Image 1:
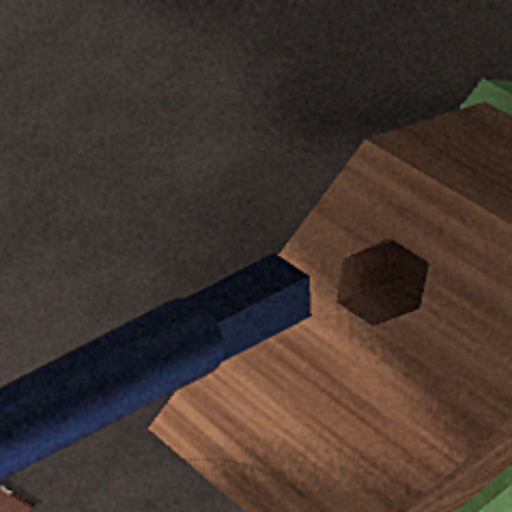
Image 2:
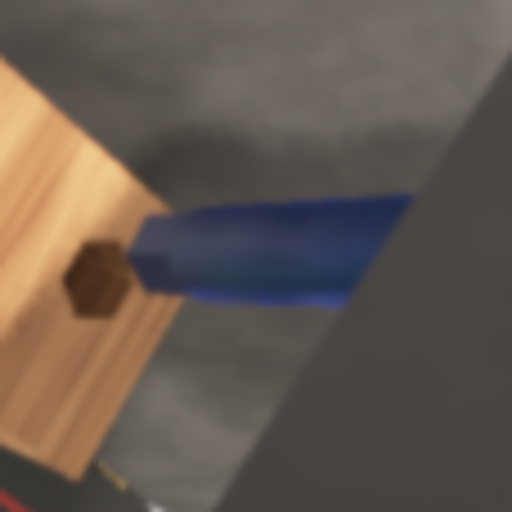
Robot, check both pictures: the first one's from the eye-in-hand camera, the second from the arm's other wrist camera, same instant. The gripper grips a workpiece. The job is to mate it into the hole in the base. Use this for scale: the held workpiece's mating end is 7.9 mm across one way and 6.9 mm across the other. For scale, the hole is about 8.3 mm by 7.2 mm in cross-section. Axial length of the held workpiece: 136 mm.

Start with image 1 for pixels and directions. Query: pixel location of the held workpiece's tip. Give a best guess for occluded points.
(281, 290)
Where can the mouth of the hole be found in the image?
(380, 283)
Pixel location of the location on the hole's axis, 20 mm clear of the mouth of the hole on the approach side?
(228, 339)
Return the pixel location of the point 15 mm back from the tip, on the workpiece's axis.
(141, 361)
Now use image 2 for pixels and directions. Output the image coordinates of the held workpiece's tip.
(164, 255)
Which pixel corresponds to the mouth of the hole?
(98, 279)
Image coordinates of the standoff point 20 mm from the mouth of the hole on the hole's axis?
(231, 323)
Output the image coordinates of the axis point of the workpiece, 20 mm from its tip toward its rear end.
(266, 253)
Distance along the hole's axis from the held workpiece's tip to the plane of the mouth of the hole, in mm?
8.1 mm
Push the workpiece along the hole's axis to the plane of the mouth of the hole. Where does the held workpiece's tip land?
(112, 239)
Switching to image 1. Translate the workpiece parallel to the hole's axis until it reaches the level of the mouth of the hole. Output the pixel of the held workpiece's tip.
(340, 268)
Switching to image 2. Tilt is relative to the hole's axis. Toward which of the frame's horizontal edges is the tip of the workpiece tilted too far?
Toward the bottom edge
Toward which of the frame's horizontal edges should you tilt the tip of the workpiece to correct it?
Toward the top edge
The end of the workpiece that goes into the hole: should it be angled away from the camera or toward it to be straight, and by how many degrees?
Toward the camera, 14°
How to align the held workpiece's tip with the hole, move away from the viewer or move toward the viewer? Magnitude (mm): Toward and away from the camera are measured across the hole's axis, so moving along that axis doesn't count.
0.3 mm toward
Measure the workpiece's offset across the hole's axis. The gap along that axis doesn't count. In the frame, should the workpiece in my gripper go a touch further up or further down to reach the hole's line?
down
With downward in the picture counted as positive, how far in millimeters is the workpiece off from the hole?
-3.8 mm
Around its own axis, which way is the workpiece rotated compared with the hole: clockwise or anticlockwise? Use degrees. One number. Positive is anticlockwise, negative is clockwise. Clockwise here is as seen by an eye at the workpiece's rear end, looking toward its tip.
2
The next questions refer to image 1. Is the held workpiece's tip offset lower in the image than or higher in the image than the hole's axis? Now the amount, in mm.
2.6 mm higher
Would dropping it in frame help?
Yes
